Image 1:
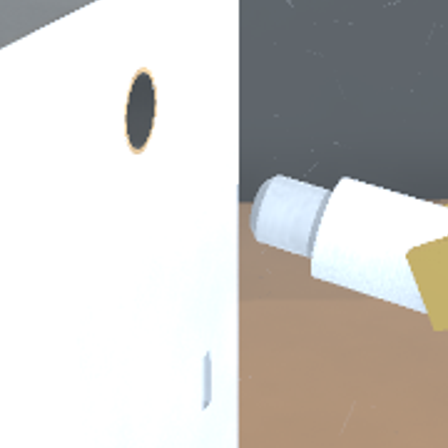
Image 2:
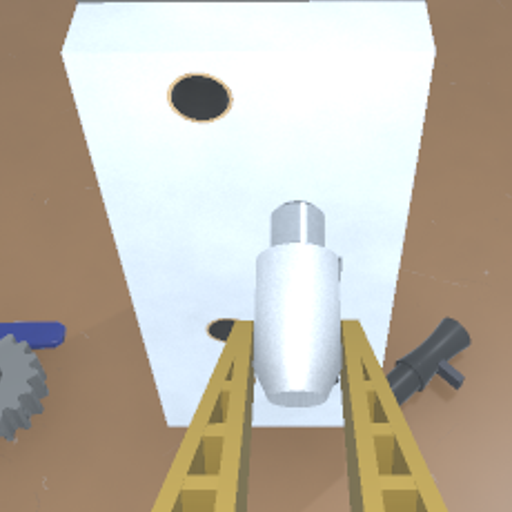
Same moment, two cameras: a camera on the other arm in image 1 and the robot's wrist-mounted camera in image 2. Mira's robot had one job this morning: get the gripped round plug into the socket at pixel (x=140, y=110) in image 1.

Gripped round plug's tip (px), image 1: (258, 205)
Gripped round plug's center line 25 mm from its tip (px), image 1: (387, 245)
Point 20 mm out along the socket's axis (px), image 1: (249, 120)
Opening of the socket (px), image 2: (200, 98)
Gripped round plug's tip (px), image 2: (297, 210)
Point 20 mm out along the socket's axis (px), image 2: (192, 159)
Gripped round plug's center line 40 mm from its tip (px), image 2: (297, 369)
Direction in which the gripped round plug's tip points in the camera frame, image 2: [0.01, -0.86, 0.51]
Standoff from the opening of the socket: 14.3 mm
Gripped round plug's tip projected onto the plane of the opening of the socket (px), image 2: (297, 168)
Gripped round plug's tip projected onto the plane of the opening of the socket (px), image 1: (187, 197)
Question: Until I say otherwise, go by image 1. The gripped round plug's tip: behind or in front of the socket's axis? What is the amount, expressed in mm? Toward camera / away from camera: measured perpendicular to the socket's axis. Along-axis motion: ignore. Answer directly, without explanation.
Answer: Behind, 29.1 mm
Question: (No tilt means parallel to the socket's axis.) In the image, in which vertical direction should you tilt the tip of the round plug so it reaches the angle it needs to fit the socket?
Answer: Down
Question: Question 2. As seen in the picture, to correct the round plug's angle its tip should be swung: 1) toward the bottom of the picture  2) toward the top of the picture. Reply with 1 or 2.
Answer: 1
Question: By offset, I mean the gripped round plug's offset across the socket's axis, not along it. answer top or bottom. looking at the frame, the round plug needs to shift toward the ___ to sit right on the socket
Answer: top
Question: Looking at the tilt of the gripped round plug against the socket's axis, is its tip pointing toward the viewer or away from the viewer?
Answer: Toward
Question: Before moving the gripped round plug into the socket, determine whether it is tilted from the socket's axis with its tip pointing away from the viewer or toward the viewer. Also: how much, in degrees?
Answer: Toward, 3°
